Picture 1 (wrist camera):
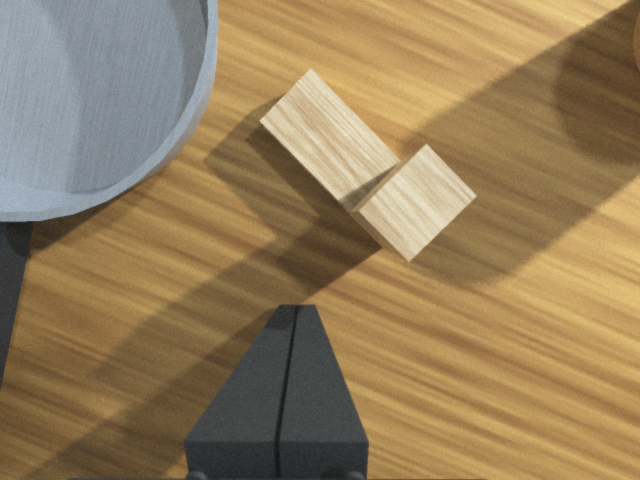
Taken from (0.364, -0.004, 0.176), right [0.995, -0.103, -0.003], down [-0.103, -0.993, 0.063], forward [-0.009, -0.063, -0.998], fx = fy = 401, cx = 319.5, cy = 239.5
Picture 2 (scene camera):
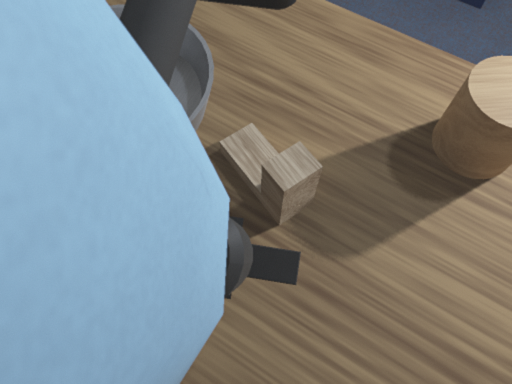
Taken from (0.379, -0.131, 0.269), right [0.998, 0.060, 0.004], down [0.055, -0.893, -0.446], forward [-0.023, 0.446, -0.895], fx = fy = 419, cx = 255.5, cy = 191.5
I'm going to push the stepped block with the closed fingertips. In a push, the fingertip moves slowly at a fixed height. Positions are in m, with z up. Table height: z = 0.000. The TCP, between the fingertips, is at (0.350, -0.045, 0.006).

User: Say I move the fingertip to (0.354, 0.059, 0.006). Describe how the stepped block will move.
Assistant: It slides, and turns clockwise by about 25° (seen from above).
